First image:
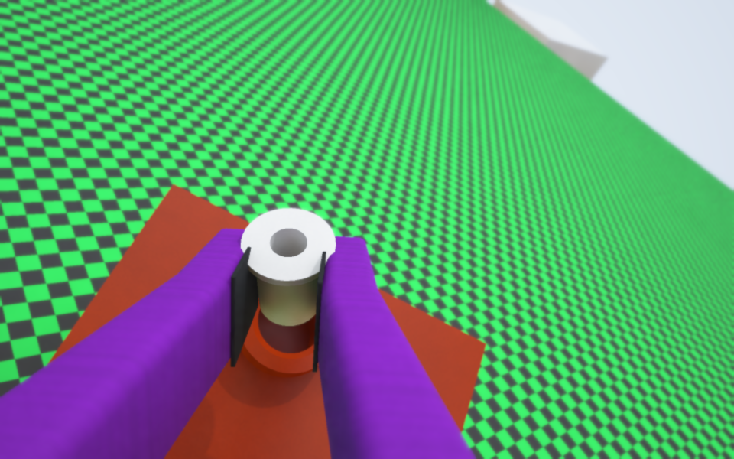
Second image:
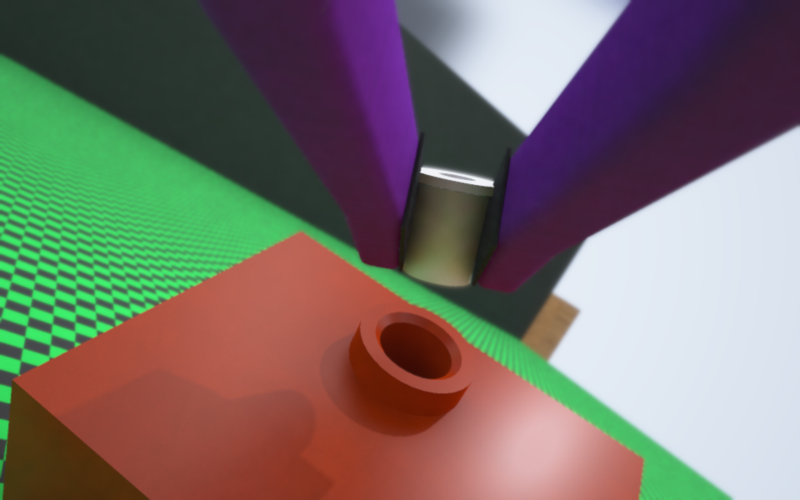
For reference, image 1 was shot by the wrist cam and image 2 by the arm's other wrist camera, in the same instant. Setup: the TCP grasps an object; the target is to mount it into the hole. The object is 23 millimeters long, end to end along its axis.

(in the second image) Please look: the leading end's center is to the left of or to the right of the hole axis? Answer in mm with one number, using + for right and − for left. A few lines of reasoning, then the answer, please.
Leading end at [436, 274], hole at [419, 344]
Gap along the axis ≈ 20.8 mm
Pushed straight in, it lands at [402, 338]
Its miss has a component of 17.1 px left
Scale that way ≈ 4.01 px/mm
Offset = 17.1 / 4.01 = 4.3 mm
Final answer: -4.3

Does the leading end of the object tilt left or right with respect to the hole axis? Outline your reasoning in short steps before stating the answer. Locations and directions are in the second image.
Leading end at [436, 274]
20 mm back along its center line: [454, 190]
If it were straight, that would be at [474, 204]
The difference has a component of 24.4 px left
At about 4.53 px/mm, that's 24.4 / 4.53 = 5.4 mm
Its back end leans asin(5.4 / 20) = 16° that way, so its leading end points right
Final answer: right

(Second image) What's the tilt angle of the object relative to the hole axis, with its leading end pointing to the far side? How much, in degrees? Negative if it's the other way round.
-14
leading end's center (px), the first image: [290, 299]
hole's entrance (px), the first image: [292, 318]
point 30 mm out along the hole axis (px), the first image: [314, 289]
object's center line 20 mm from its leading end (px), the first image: [288, 251]
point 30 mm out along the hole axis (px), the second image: [470, 250]
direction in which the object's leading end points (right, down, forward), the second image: [-0.18, 0.96, 0.21]
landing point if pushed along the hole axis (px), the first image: [277, 318]
